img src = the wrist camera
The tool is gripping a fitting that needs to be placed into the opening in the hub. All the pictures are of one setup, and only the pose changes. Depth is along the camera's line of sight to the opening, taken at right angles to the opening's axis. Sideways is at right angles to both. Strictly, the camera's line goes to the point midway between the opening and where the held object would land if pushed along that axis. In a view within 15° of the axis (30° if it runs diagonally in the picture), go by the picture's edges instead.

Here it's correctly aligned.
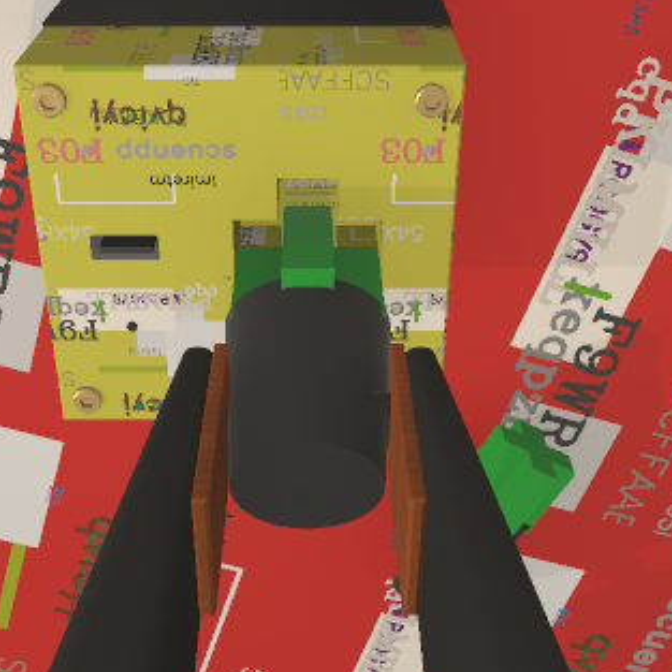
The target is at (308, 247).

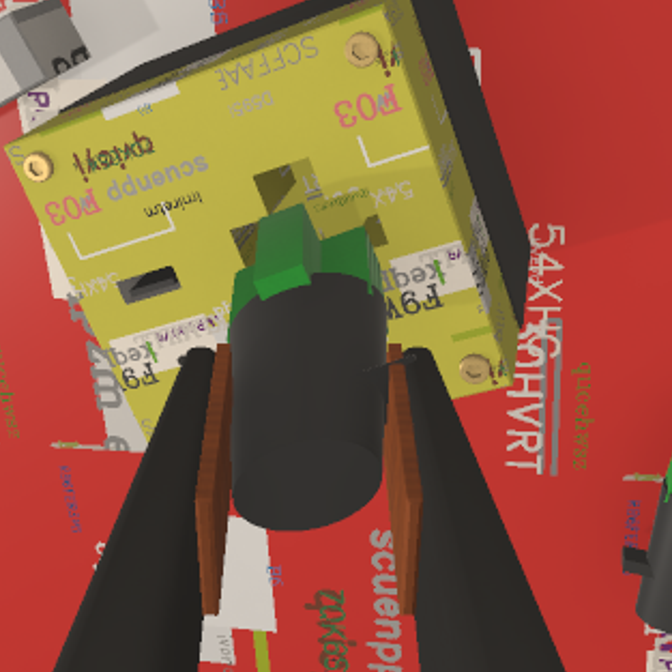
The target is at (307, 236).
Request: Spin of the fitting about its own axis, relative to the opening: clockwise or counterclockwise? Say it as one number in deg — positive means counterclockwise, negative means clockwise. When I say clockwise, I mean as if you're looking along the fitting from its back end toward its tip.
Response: 0
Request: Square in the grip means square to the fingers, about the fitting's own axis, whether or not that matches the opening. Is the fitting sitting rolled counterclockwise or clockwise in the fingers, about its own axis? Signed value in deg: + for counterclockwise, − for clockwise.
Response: 22
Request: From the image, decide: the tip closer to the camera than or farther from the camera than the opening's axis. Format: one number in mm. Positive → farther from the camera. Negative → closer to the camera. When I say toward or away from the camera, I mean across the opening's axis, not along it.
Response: 2
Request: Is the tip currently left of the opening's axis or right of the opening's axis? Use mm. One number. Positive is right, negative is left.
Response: 3

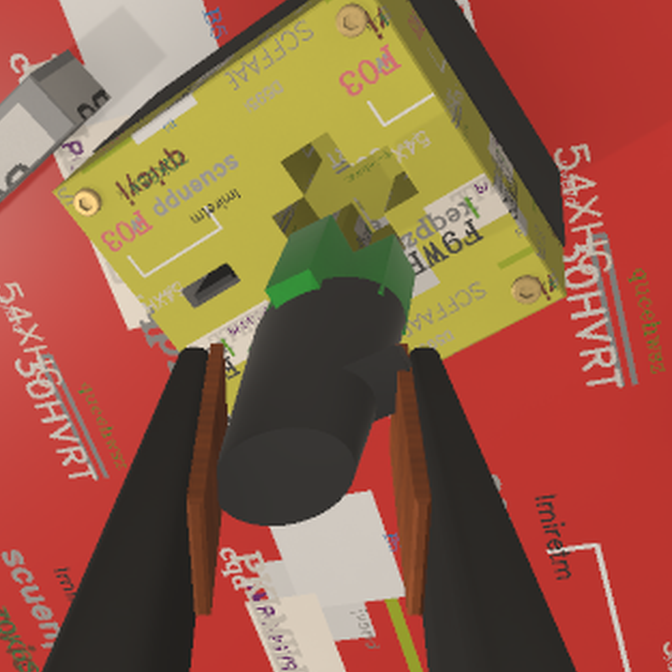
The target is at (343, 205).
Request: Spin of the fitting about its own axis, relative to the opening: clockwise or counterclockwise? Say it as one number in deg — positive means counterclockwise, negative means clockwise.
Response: -5
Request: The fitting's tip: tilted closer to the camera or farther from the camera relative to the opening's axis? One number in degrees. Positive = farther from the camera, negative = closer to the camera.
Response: 1
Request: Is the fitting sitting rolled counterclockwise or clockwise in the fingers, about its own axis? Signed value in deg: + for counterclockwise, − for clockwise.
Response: 30
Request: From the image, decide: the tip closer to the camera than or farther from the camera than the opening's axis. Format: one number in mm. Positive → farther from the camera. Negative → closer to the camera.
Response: 4
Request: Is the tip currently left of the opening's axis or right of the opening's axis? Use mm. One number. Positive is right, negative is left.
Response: 5

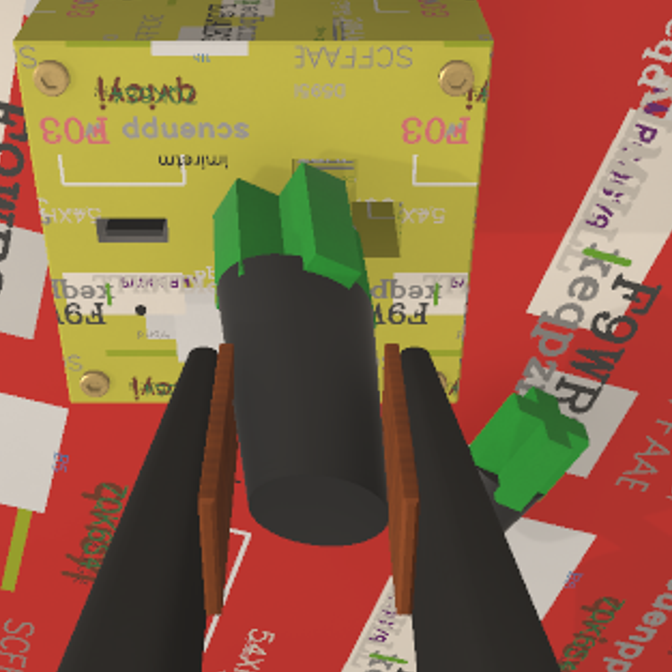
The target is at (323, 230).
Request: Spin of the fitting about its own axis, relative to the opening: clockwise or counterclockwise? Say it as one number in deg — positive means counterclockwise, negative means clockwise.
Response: -31
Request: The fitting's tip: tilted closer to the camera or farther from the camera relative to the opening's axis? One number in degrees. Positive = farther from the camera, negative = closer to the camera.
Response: -9
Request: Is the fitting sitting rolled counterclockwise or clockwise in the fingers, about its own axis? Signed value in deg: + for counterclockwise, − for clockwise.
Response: -31
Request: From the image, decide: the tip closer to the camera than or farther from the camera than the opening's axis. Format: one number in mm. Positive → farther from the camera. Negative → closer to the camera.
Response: -3
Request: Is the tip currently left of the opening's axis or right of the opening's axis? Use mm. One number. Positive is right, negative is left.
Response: -6

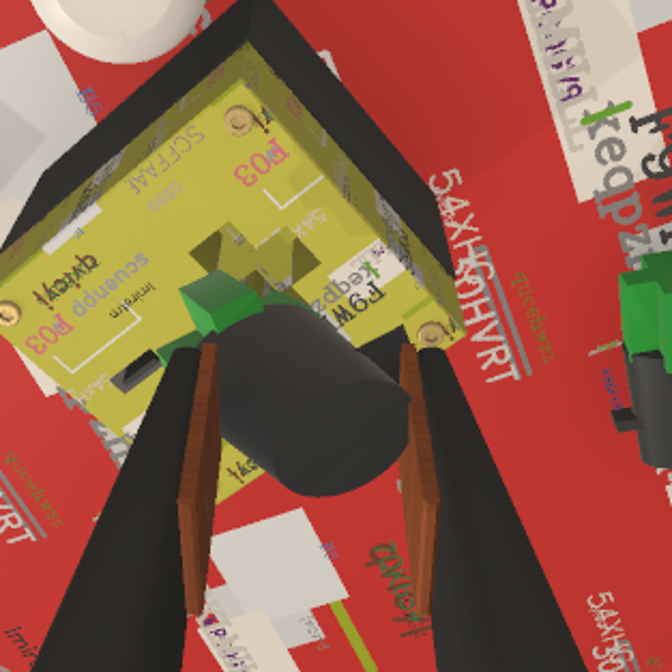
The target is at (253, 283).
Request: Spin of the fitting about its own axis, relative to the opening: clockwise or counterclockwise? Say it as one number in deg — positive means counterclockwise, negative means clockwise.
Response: -20
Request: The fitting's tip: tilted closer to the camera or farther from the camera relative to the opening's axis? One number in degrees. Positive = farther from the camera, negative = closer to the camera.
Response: 20
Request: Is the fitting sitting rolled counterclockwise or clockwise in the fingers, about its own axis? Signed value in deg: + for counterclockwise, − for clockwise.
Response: 23
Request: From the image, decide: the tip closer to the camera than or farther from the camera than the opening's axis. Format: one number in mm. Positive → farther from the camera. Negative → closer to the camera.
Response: -4
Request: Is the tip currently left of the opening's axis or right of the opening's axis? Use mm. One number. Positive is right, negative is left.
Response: -4

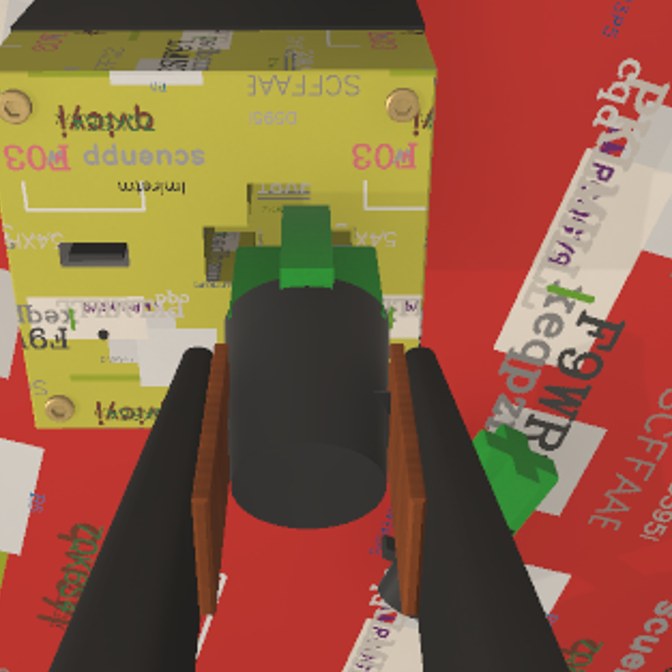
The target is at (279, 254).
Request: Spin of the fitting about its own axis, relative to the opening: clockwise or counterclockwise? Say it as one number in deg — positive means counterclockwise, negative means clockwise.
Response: 0
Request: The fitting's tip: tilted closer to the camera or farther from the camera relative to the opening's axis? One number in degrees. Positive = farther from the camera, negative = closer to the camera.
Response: 0
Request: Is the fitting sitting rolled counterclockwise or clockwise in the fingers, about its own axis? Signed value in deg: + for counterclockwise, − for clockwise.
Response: 0
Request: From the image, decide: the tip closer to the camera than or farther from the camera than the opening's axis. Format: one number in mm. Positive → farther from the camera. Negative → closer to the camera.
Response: 0
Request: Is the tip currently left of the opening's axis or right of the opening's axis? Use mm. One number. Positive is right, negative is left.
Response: 5

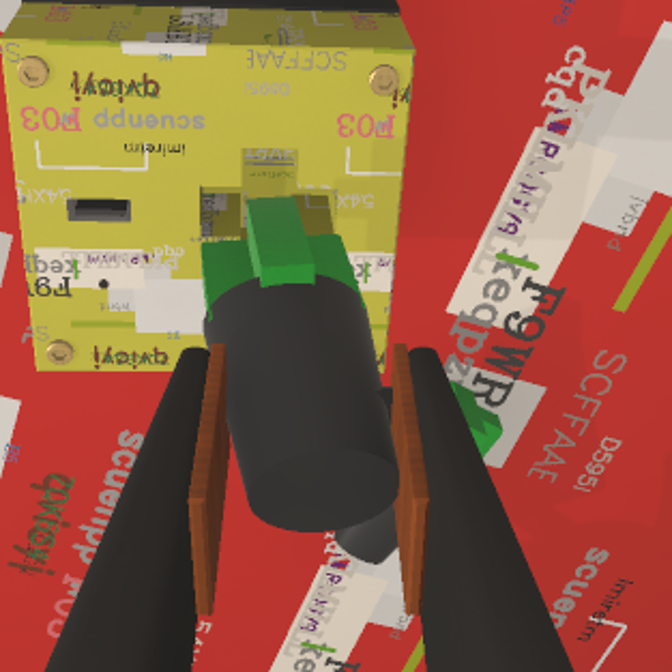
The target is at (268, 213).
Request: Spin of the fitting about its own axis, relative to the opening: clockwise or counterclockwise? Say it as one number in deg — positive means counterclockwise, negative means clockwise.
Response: 2
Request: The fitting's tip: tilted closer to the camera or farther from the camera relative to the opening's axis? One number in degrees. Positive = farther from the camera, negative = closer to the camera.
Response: -2
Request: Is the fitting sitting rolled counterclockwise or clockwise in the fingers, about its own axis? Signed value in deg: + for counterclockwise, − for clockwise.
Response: 0
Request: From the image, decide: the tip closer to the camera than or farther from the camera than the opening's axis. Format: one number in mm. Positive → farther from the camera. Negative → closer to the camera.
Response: -5
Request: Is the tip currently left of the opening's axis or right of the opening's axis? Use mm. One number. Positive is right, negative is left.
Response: 0

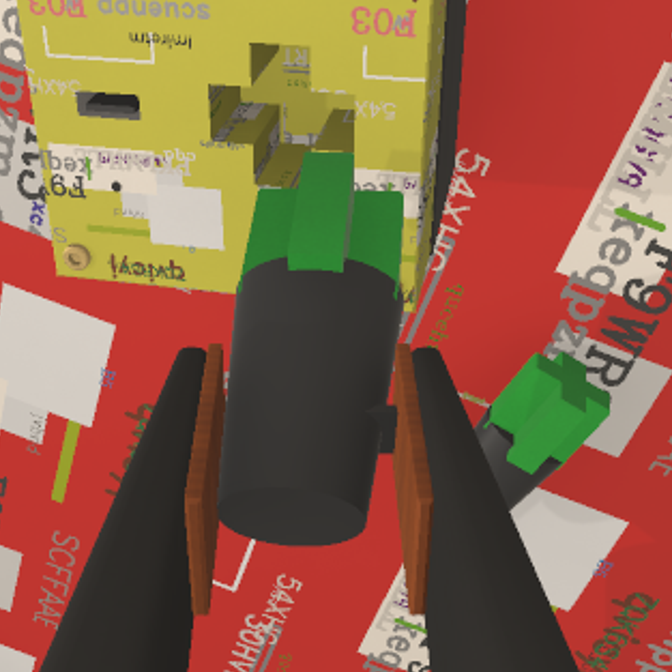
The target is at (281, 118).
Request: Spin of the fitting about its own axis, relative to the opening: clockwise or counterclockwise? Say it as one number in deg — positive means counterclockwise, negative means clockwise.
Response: 0
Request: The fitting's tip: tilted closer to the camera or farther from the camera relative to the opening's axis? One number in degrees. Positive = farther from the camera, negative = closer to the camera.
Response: -11
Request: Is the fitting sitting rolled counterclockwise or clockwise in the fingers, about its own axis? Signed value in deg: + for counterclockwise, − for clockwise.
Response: 3
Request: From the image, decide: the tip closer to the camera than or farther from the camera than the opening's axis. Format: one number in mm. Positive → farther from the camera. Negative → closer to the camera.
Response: 0
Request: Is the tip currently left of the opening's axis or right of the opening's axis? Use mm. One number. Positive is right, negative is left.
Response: 15
